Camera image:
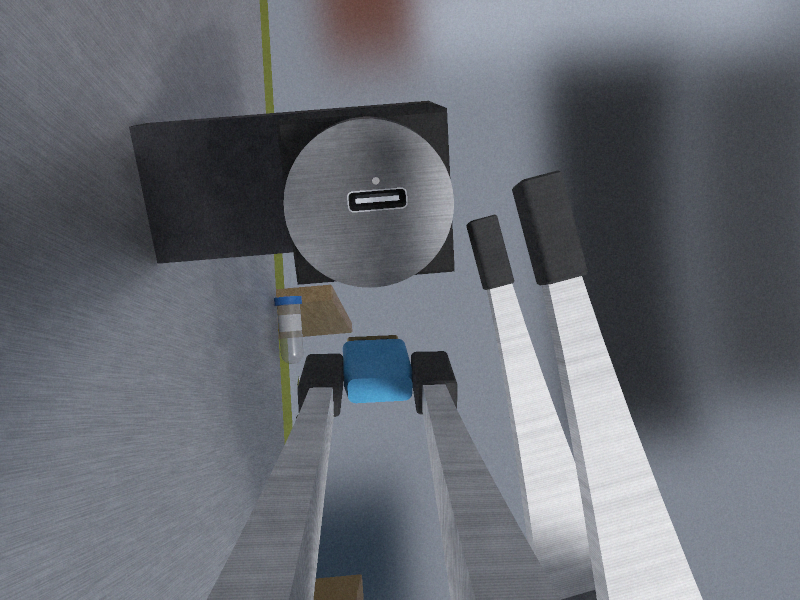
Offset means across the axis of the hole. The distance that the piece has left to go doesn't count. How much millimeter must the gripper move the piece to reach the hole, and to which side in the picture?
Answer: 3 mm to the right
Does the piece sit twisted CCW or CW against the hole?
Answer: It sits twisted 3.9° CW.
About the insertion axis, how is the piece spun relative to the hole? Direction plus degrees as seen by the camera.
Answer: CW 3.9°
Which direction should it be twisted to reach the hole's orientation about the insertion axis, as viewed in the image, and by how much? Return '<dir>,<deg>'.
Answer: counterclockwise,3.9
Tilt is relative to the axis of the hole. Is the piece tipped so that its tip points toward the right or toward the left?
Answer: Its tip points toward the left.
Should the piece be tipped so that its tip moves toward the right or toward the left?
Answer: Its tip should move toward the right.
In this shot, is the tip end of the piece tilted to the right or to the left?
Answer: It's tilted to the left.
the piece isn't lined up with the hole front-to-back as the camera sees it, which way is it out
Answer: back, away from the camera
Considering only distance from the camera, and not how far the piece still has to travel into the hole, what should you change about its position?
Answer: Move it closer to the camera
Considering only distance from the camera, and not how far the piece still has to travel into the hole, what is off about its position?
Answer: It is too far from the camera
